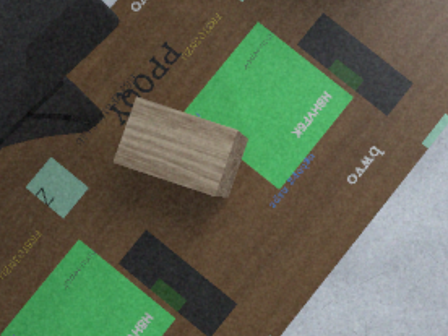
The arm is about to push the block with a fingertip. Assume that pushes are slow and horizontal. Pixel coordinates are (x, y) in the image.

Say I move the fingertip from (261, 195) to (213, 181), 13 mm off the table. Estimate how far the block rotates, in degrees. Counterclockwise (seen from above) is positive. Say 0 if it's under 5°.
-18
